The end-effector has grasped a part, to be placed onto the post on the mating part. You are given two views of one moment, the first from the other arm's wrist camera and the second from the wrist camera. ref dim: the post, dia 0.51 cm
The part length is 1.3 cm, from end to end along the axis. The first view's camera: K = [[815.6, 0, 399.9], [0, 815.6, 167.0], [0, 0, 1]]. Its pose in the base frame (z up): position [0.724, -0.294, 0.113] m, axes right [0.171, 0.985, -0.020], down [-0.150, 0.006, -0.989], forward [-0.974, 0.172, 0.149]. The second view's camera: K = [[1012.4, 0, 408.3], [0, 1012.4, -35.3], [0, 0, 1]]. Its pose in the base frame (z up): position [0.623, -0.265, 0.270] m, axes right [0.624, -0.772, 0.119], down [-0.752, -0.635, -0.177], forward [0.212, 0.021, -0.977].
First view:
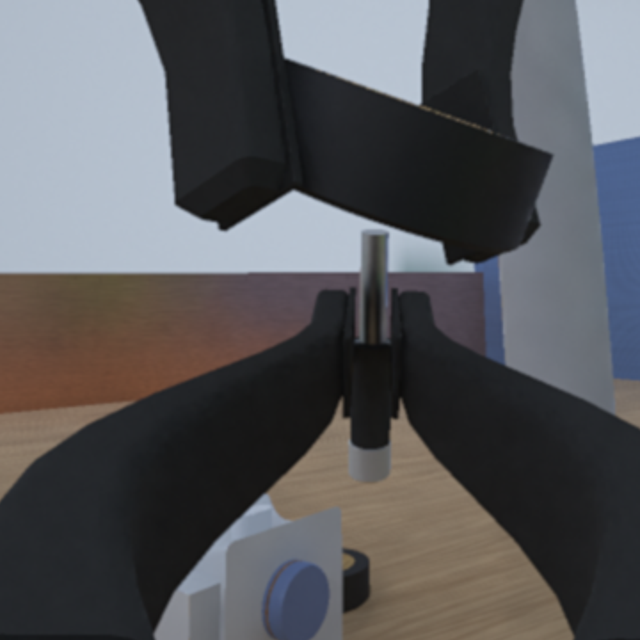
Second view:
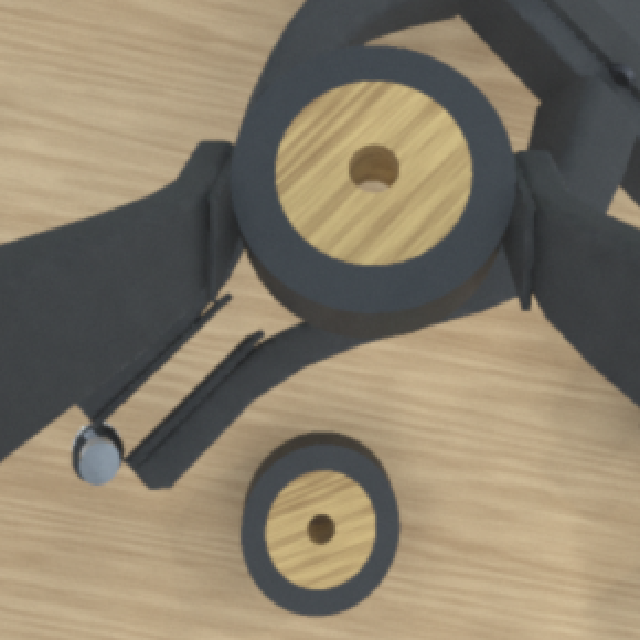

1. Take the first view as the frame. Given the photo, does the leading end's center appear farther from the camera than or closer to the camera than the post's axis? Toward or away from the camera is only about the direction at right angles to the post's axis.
Closer
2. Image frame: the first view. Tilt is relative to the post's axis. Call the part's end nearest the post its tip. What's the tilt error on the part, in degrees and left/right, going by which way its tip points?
18.2° left
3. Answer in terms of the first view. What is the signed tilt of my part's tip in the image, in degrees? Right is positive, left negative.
-18.2°
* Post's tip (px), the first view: (375, 231)
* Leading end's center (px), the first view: (374, 197)
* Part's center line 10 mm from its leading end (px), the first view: (401, 121)
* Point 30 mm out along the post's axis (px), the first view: (379, 65)
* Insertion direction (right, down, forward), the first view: [-0.03, 0.99, 0.12]
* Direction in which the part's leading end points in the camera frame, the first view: [-0.34, 0.94, 0.08]
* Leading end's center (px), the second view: (372, 204)
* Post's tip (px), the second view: (99, 463)
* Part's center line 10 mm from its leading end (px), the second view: (373, 175)
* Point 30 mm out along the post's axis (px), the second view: (103, 481)
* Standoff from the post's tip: 13.6 mm
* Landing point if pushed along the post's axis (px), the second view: (350, 218)
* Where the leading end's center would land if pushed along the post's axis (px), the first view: (371, 305)
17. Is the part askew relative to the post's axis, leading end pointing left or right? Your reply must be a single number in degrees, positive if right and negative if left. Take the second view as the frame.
+13.6
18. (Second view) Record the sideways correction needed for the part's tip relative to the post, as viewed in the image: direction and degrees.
Left, 13.6°
